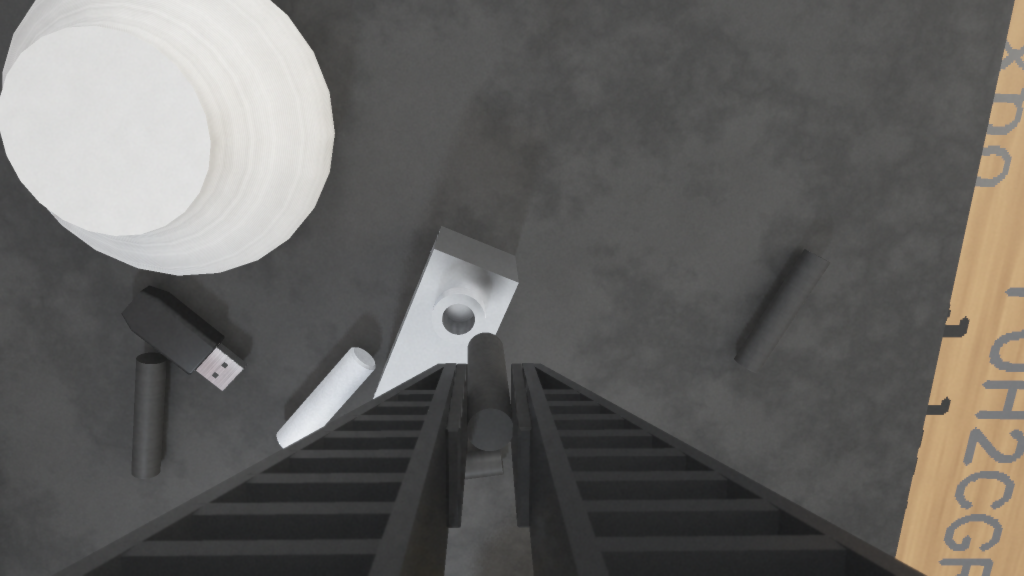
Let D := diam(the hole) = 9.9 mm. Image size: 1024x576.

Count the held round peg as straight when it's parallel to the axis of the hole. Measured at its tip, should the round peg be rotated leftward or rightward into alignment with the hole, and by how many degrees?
Rightward, 2°
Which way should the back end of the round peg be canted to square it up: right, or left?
It should be canted left.
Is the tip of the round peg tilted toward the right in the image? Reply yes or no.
no
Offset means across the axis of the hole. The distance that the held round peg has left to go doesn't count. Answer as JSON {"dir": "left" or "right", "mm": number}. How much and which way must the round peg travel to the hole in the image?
{"dir": "left", "mm": 8.1}
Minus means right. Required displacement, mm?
8.1 mm
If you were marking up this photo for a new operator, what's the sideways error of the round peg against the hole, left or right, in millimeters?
Right, 8.1 mm
